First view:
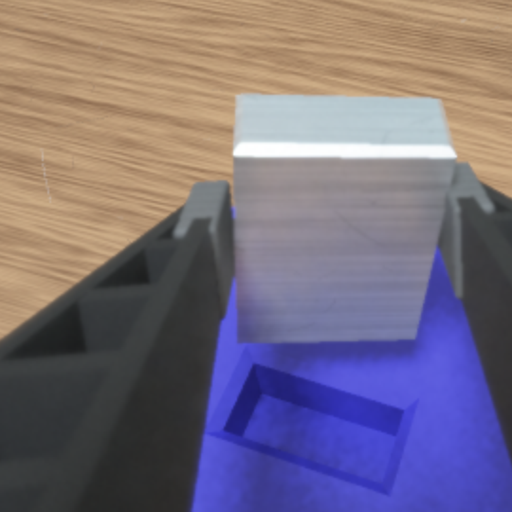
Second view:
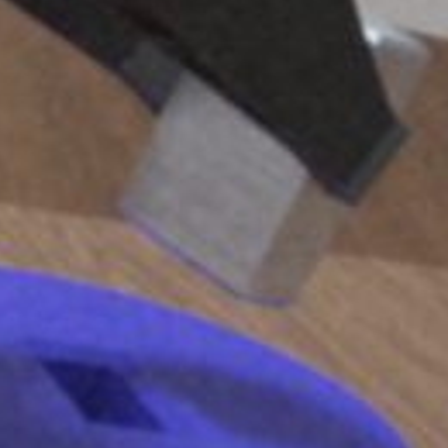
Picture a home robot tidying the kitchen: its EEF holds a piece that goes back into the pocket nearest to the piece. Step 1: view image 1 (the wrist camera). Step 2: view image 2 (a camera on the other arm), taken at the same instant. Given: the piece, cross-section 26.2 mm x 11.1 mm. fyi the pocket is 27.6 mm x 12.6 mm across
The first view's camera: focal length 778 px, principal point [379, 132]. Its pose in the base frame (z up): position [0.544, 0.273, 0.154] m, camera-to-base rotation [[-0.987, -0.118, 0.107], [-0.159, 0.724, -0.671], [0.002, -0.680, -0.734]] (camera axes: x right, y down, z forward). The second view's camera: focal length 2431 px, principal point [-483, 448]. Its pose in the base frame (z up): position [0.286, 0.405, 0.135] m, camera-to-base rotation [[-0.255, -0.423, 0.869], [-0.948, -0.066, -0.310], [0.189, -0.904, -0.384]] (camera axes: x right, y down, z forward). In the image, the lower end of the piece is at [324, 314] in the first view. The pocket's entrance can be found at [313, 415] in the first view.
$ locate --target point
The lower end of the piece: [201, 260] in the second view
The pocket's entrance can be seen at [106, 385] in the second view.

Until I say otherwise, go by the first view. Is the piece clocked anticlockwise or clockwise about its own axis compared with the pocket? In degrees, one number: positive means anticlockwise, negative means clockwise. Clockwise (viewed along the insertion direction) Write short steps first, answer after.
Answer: Across its bottom, its midline runs from [243, 315] to [403, 312]
Matched to the pocket, that would run from [251, 289] to [401, 339]
So it's rolled about 23° anticlockwise
Answer: +23
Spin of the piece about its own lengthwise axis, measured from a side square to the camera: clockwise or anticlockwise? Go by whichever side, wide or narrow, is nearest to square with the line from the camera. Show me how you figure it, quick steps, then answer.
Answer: Across its bottom, its midline runs from [243, 315] to [403, 312]
Square to the camera, that would run from [244, 306] to [404, 321]
So it's rolled about 8° anticlockwise
Answer: Anticlockwise
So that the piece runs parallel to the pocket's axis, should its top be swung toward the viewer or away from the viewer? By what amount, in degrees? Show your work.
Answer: Bottom at [324, 314]
30 mm back along its center line: [339, 169]
If it were straight, that would be at [312, 190]
The difference has a component of 19.8 px away from the viewer
At about 6.15 px/mm, that's 19.8 / 6.15 = 3.2 mm
Its top leans asin(3.2 / 30) = 6° that way, so its bottom points toward the viewer
Answer: 6° toward
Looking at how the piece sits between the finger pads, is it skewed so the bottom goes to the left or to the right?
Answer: Left
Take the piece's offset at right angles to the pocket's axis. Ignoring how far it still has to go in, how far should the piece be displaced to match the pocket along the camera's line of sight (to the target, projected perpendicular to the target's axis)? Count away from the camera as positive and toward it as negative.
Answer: -6.8 mm
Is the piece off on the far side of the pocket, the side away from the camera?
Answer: Yes
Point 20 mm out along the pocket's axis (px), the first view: [305, 358]
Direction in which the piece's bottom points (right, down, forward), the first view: [-0.11, 0.76, 0.64]
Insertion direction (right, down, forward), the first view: [0.00, 0.68, 0.73]
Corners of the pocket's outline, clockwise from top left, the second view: [34, 342], [116, 354], [184, 431], [96, 418]
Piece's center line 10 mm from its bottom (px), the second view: [234, 195]
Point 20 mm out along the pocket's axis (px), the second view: [148, 251]
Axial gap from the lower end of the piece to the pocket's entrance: 19.9 mm
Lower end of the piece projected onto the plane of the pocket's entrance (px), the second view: [158, 393]
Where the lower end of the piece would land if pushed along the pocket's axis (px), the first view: [330, 373]
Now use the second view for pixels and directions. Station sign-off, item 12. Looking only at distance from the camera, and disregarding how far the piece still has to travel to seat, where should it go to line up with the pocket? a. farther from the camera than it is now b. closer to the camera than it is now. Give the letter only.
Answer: b
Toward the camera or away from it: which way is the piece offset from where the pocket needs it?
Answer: Away
